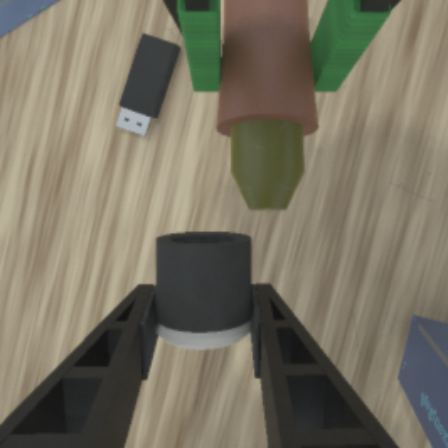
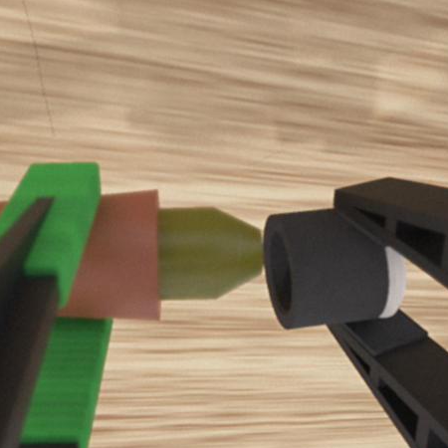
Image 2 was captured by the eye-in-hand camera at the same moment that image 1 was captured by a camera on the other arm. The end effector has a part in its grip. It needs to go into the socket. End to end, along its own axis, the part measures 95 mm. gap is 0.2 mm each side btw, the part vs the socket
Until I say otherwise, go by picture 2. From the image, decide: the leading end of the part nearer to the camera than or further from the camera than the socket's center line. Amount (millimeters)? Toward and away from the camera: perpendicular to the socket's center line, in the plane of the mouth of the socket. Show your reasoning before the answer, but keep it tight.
Picture 2: leading end at [260, 251], socket at [278, 271]
Picture 1: leading end at [267, 209], socket at [204, 237]
Let g be the gap along the axis, d the offset away from picture 2's camera, and s the offset downward in picture 2
s ≈ -4.5 mm
In picture 2 it looks 3.0 mm out along the axis: 0.97 g + 0.26 d = 3.0
In picture 1 it looks 15.3 mm across the axis (right is positive): -0.51 d - 0.86 s = 15.3
Solving: g = 9.1 mm, d = -22.4 mm
Final answer: 22.4 mm nearer

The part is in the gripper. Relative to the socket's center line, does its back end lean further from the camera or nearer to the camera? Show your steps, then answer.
If it were straight, the part would be seen about 76° from end-on
It's seen about 83° from end-on
Its back end leans 83 - 76 = 7° further from the camera, so its leading end points nearer to the camera
Final answer: Further

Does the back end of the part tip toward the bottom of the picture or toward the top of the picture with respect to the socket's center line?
Up
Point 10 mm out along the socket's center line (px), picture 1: [204, 201]
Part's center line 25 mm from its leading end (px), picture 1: [266, 110]
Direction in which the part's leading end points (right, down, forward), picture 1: [-0.01, 0.98, -0.19]
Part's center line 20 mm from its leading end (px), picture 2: [159, 253]
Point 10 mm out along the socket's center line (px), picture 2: [236, 276]
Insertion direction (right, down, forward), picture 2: [0.99, -0.09, 0.15]
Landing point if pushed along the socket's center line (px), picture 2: [304, 246]
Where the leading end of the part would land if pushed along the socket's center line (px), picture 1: [267, 247]

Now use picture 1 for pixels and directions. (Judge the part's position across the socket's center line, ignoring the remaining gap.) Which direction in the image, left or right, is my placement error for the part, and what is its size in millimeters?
Right, 16.5 mm

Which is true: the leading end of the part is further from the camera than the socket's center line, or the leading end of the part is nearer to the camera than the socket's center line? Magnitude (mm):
15.8 mm nearer

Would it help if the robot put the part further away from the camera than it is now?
Yes

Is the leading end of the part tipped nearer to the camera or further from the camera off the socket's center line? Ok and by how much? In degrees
9 deg nearer

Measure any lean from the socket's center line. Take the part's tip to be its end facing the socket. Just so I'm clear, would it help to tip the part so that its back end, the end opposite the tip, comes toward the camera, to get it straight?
Yes
